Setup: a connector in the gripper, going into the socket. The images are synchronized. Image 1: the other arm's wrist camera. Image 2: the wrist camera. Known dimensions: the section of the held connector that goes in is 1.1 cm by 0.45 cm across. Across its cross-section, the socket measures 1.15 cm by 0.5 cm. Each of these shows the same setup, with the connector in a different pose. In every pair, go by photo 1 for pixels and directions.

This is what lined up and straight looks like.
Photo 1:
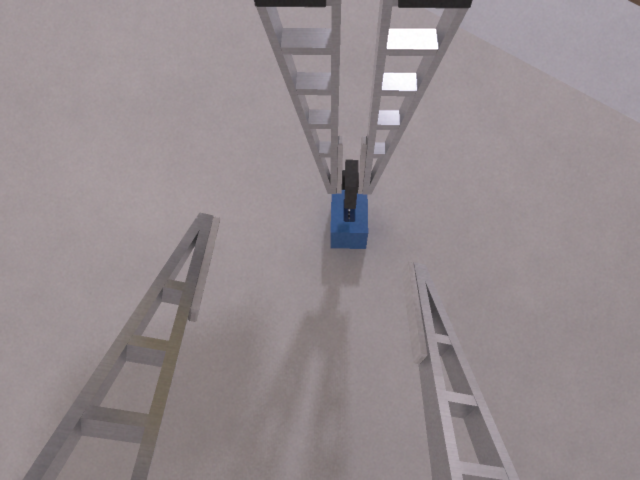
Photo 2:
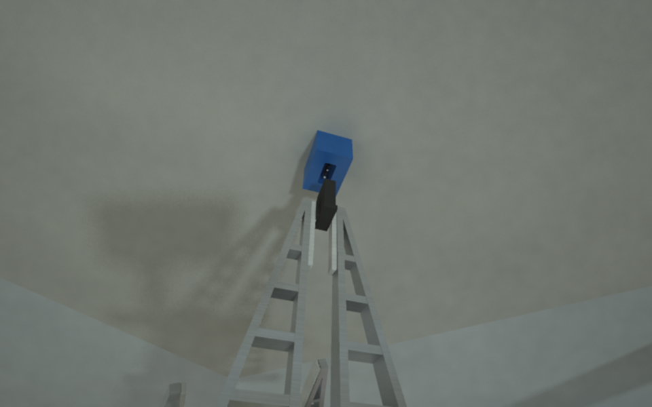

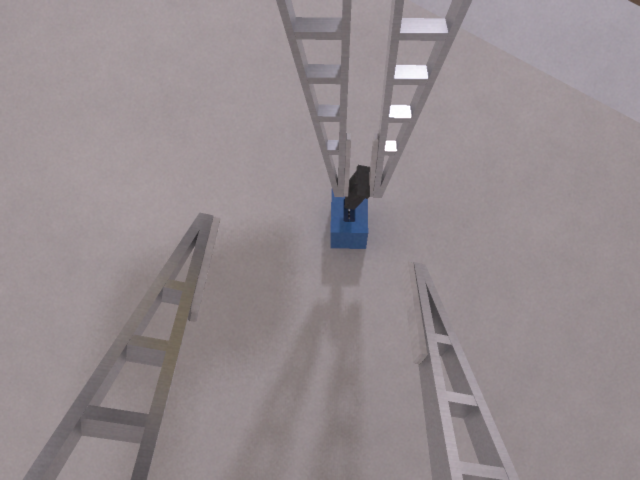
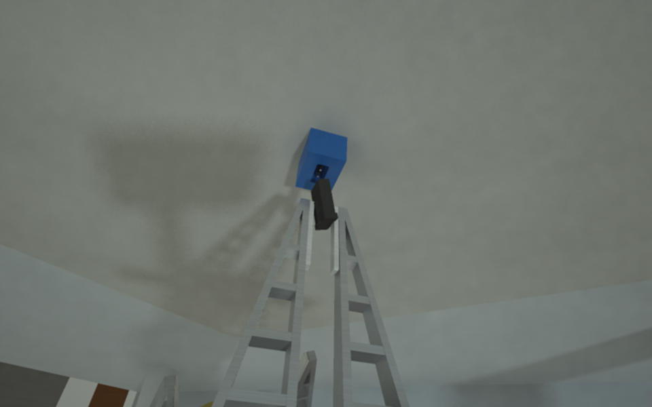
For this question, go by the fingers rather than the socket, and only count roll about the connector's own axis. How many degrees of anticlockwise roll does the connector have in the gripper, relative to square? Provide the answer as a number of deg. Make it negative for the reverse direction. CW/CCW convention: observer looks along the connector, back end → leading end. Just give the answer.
-1.7

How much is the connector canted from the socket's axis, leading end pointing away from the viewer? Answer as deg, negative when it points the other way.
10.8

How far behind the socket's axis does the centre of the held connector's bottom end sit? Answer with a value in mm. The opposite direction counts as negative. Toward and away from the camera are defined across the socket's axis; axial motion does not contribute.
2

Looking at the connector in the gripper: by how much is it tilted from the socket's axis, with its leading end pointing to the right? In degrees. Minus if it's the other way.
-17.1
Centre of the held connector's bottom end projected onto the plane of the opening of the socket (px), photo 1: (349, 206)
